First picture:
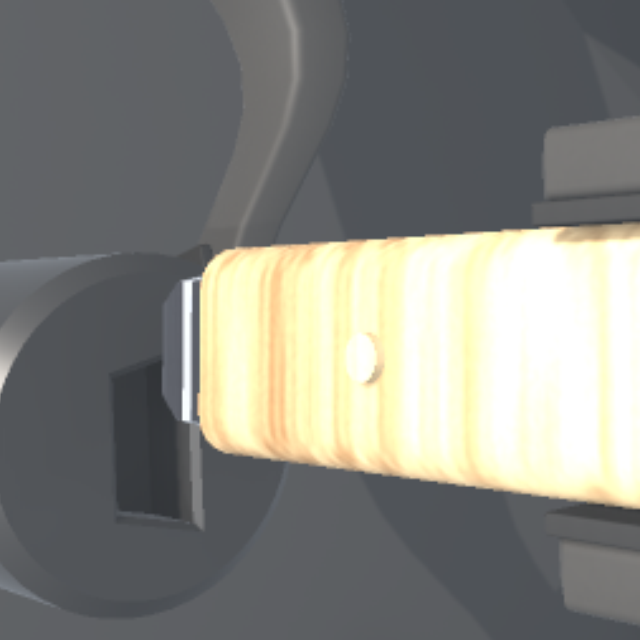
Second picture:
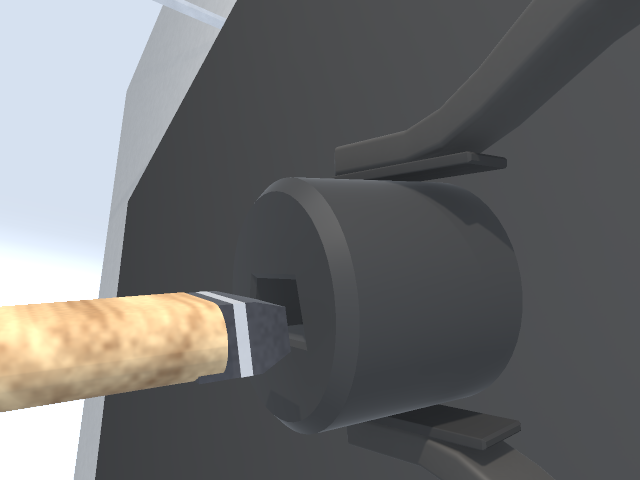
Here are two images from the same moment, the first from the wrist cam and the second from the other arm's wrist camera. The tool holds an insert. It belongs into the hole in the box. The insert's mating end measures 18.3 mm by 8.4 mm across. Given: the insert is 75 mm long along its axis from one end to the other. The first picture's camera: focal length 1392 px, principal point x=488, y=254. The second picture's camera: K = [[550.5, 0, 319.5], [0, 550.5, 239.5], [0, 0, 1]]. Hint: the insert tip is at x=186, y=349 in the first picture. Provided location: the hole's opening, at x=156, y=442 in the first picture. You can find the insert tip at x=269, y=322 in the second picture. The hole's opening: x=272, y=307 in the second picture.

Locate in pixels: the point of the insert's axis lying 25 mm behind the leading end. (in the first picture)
x=322, y=353
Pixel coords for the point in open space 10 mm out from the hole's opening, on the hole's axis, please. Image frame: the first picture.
x=204, y=448
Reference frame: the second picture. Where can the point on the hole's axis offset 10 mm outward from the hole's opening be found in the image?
x=213, y=313
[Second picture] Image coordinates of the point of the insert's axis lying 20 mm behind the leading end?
x=119, y=340
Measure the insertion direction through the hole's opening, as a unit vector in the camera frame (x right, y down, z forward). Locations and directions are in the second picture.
[0.86, -0.03, 0.51]
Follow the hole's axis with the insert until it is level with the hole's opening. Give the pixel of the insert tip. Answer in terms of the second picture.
x=304, y=318
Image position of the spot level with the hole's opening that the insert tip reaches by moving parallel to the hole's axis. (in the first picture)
x=160, y=348
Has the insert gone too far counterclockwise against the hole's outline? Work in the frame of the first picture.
No
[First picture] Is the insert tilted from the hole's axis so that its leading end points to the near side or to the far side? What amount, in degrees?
0°
